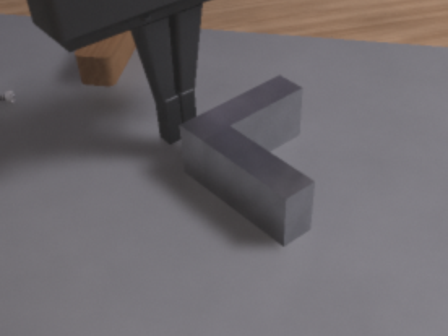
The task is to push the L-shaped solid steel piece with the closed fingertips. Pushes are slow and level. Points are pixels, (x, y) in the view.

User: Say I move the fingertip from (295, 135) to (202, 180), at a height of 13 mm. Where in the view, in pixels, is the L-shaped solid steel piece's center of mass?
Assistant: (249, 154)

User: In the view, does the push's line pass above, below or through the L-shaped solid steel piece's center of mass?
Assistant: Through it

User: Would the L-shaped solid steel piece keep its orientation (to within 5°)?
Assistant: Yes
